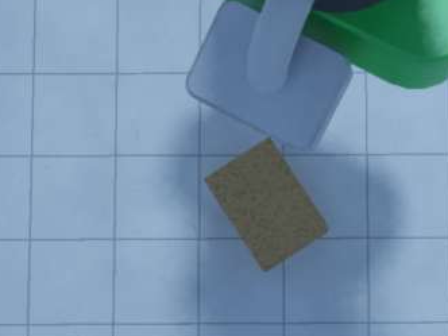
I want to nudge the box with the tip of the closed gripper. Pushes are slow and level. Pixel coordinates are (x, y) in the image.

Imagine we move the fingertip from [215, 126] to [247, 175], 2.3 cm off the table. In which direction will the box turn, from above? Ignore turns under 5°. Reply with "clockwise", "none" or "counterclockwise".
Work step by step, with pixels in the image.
In the image, it goes mostly down.
The center of mass is at [267, 206].
The push's line passes through the center of mass.
Pushing down, through the center of mass, slides it with almost no turn.
Answer: none
